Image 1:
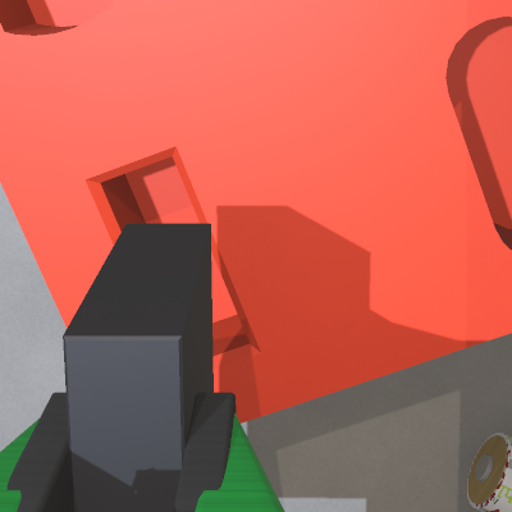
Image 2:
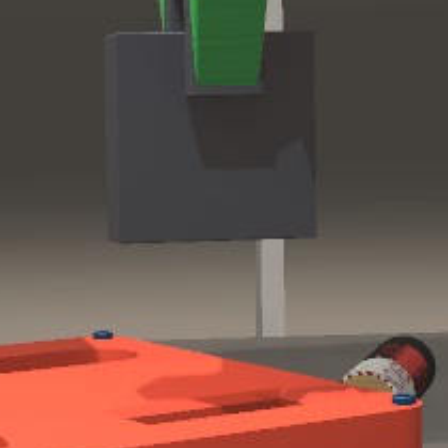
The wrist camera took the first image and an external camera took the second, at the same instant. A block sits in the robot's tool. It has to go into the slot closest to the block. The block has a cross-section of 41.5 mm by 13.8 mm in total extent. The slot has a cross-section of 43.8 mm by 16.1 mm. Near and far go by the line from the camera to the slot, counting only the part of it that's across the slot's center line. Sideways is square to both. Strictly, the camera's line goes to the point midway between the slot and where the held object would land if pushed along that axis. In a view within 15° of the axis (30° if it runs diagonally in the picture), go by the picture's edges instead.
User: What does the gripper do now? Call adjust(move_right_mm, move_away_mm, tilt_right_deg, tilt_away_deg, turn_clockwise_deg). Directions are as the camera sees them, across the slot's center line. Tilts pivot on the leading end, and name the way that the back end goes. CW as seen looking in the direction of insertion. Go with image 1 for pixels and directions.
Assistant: adjust(-4.4, 1.8, -2, 0, -21)
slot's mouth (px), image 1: (174, 268)
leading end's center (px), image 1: (172, 340)
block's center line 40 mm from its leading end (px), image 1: (132, 483)
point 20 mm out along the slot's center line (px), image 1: (158, 306)
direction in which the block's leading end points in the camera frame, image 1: [0.00, -0.20, 0.98]
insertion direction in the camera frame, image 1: [0.03, -0.20, 0.98]
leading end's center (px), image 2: (211, 239)
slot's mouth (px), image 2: (219, 405)
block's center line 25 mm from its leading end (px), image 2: (209, 119)
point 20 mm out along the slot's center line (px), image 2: (217, 310)
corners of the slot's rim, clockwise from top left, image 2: (109, 411), (280, 389), (326, 399), (151, 422)
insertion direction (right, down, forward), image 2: [0.02, 0.99, 0.12]
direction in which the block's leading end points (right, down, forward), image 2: [0.02, 1.00, 0.09]
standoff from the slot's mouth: 34.5 mm
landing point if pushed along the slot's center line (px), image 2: (213, 401)
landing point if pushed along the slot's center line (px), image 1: (197, 267)
